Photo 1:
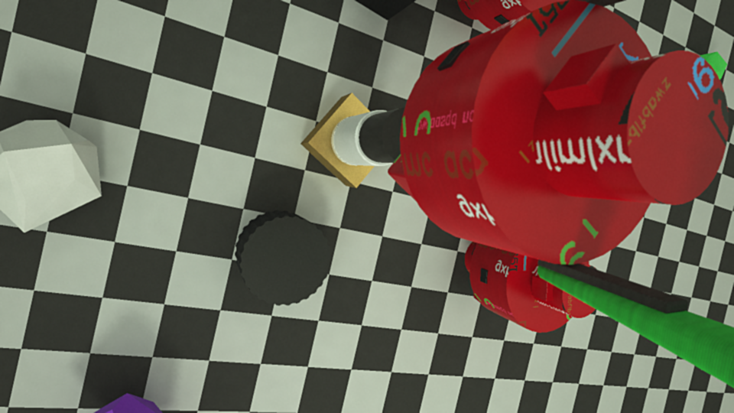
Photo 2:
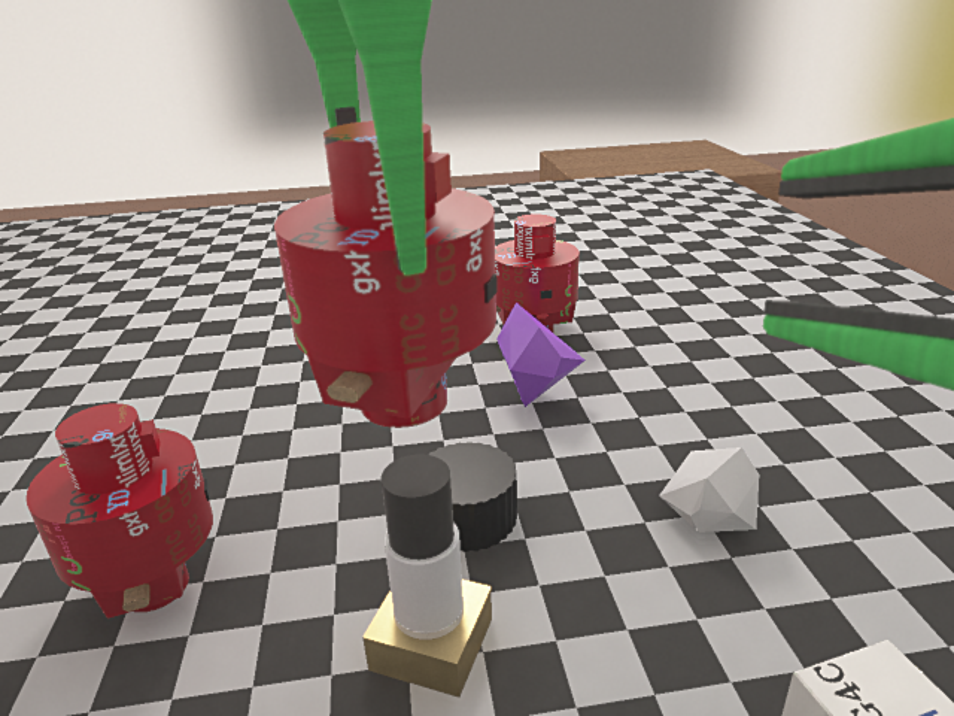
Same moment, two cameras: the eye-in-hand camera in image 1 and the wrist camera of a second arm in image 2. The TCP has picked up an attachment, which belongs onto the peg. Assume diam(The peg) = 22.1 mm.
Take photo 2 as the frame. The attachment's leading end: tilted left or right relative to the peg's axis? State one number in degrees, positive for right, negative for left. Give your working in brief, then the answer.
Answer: Leading end at (404, 403)
50 mm back along its center line: (389, 249)
If it were straight, that would be at (388, 248)
The difference has a component of 0.5 px right
At about 3.66 px/mm, that's 0.5 / 3.66 = 0.1 mm
Its tail end leans asin(0.1 / 50) = 0° that way
So: 0
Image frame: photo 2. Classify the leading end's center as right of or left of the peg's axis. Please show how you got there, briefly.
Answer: Leading end at (404, 403), peg at (415, 474)
Gap along the axis ≈ 24.0 mm
Pushed straight on, it lands at (410, 466)
Its miss has a component of 4.1 px left
Scale that way ≈ 3.12 px/mm
Offset = 4.1 / 3.12 = 1.3 mm
So: left
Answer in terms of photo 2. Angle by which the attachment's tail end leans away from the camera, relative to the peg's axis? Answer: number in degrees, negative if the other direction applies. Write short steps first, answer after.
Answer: If it were straight, the attachment would be seen about 59° from end-on
It's seen about 58° from end-on
Its tail end leans 59 - 58 = 1° toward the camera, so its leading end points away from the camera
So: -1
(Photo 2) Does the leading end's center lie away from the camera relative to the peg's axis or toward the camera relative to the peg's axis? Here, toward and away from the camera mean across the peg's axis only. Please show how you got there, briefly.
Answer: Photo 2: leading end at (404, 403), peg at (415, 474)
Photo 1: leading end at (438, 146), peg at (407, 135)
Let g be the gap along the axis, d the offset away from photo 2's camera, and s the offset to the right in photo 2
s ≈ -1.3 mm
In photo 2 it looks 22.0 mm out along the axis: 0.8 g + 0.61 d = 22.0
In photo 1 it looks 5.0 mm across the axis (down is positive): 0.94 d - 0.35 s = 5.0
Solving: g = 23.8 mm, d = 4.8 mm
So: away
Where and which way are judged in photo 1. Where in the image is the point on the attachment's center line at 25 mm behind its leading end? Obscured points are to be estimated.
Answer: (483, 143)
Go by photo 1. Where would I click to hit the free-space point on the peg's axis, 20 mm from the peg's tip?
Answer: (433, 132)
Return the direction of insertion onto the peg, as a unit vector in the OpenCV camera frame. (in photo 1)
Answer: [-0.37, -0.10, 0.92]
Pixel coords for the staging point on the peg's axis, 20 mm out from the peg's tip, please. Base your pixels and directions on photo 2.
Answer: (410, 422)
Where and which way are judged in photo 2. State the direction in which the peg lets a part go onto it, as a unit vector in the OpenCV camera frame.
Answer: [0.04, 0.88, 0.47]
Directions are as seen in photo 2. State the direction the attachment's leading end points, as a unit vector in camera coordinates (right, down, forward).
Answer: [0.03, 0.88, 0.48]
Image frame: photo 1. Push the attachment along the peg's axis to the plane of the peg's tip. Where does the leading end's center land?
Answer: (407, 148)
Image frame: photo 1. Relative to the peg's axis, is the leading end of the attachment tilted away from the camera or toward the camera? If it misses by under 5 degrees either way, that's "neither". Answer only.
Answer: neither
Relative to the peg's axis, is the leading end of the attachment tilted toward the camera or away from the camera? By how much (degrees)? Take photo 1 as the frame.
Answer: 0 degrees
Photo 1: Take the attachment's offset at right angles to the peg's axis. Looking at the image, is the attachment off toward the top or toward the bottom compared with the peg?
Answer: It's off toward the bottom of the image.
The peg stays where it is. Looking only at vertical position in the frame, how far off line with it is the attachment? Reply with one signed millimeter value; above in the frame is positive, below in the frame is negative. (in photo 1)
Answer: -5.0 mm
